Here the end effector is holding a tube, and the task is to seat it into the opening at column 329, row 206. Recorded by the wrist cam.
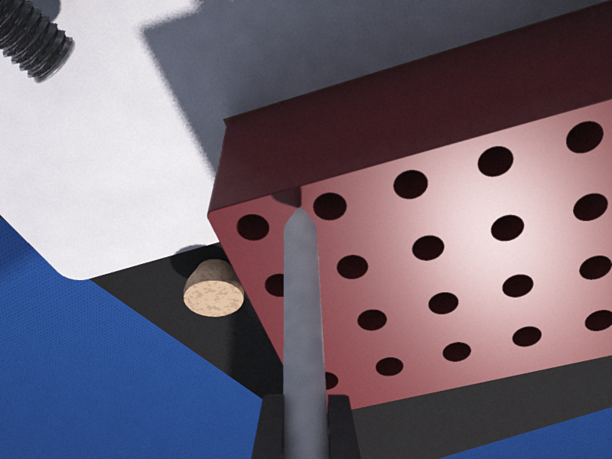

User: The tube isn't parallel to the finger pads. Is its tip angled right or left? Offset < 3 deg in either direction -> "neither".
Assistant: neither

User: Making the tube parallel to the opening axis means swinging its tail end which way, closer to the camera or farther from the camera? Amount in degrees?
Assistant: 5 deg closer

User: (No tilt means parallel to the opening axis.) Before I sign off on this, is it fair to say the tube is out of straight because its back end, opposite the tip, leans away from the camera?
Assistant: Yes

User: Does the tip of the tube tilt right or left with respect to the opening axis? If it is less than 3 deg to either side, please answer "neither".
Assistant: neither
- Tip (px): (299, 210)
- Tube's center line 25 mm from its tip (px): (301, 265)
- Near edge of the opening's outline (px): (329, 192)
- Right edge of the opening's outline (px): (346, 206)
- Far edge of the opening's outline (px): (329, 220)
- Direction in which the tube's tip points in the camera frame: [-0.02, -0.66, 0.75]
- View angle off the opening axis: 34 deg
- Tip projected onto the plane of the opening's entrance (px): (299, 207)
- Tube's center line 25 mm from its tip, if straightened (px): (299, 259)
